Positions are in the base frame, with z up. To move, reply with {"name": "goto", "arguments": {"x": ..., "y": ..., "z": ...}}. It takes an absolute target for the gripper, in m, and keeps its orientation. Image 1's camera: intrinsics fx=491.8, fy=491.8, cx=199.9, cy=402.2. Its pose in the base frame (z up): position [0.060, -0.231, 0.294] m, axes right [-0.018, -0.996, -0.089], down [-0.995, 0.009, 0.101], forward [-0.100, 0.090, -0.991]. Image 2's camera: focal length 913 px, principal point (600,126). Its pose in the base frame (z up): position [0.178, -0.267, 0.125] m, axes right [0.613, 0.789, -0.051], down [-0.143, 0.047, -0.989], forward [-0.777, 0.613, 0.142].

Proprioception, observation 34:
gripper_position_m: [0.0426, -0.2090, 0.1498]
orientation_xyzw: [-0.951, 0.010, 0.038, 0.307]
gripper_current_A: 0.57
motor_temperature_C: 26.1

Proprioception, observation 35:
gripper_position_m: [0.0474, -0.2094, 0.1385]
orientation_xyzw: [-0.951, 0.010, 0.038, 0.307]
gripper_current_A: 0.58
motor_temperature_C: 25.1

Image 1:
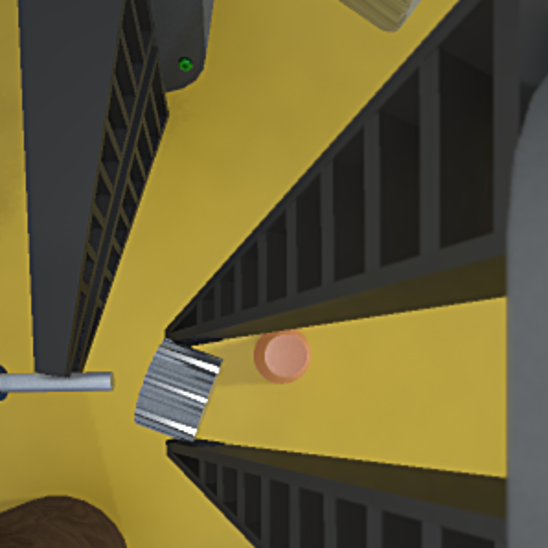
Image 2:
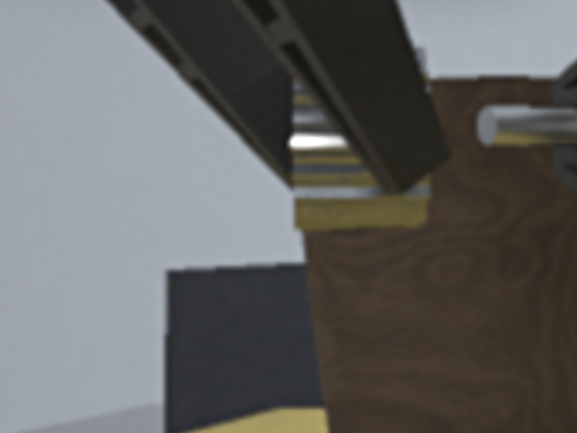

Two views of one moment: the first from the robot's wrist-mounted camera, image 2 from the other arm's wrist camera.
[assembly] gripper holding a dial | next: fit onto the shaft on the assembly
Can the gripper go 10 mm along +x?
{"name": "goto", "arguments": {"x": 0.0574, "y": -0.2094, "z": 0.1385}}
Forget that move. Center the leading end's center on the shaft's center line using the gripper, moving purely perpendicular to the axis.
{"name": "goto", "arguments": {"x": 0.0477, "y": -0.2095, "z": 0.1400}}
